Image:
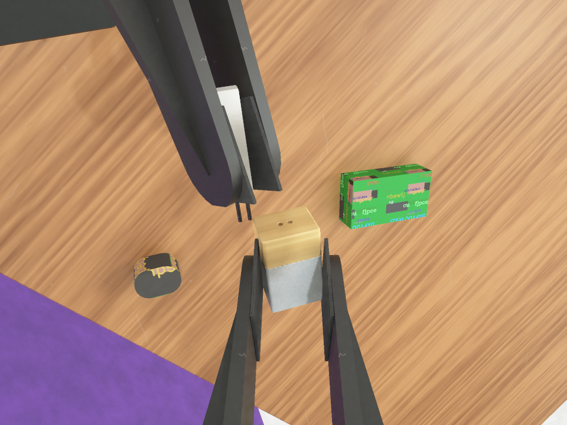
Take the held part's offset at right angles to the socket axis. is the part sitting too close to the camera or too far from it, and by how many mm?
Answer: too far from the camera, 2.0 mm

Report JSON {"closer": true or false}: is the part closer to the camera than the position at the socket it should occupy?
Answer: {"closer": false}

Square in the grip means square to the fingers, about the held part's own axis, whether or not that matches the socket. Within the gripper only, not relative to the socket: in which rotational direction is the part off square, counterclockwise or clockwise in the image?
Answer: Clockwise

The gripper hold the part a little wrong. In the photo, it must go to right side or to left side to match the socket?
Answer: Right side

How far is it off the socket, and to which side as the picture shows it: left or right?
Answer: 10.1 mm to the left
